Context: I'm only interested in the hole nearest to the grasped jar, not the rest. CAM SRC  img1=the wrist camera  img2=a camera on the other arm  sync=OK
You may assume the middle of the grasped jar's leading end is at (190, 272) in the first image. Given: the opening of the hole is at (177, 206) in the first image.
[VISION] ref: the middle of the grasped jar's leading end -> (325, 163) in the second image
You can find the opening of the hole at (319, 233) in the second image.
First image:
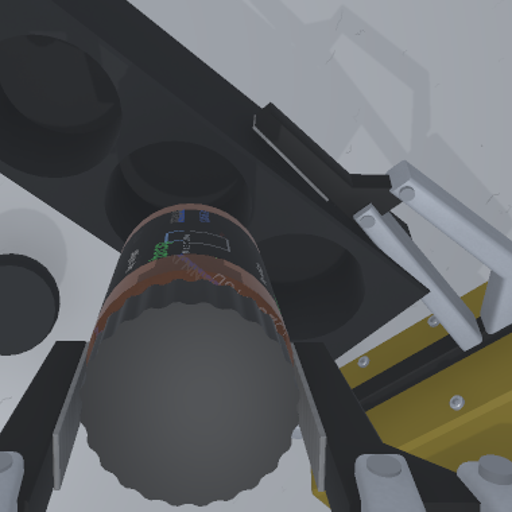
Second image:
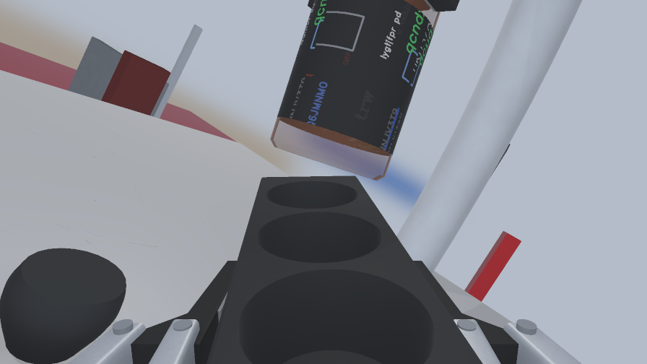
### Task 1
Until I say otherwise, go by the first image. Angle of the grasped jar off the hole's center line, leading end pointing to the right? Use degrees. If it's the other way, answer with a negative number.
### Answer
-1
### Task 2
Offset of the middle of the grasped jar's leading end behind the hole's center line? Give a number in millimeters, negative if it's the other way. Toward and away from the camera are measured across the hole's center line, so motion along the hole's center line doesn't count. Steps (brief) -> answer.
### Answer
The first image: leading end at (190, 272), hole at (177, 206)
The second image: leading end at (325, 163), hole at (319, 233)
Let g be the gap along the axis, d the offset away from the first image's camera, and s the offset to the right in the first image
s ≈ 6.3 mm
In the first image it looks 17.5 mm out along the axis: 0.57 g + 0.82 d - 0.02 s = 17.5
In the second image it looks 22.8 mm out along the axis: 0.92 g - 0.24 d - 0.32 s = 22.8
Solving: g = 27.6 mm, d = 2.3 mm
=> 2.3
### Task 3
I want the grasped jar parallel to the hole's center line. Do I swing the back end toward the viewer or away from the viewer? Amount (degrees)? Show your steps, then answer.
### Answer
If it were straight, the grasped jar would be seen about 40° from end-on
It's seen about 18° from end-on
Its back end leans 40 - 18 = 22° toward the viewer, so its leading end points away from the viewer
=> 22° away
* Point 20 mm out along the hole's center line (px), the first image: (171, 245)
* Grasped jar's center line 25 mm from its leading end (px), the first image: (190, 304)
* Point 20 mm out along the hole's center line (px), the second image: (319, 181)
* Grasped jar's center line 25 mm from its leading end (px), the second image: (349, 91)
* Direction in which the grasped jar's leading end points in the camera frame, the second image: [-0.31, 0.95, 0.04]
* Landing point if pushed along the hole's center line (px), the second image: (325, 240)
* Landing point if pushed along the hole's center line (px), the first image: (196, 214)
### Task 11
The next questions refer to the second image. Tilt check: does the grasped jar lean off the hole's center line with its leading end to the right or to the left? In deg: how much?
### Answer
18° left
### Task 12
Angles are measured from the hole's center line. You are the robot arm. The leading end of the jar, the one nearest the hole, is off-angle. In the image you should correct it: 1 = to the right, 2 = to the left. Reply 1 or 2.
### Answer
1
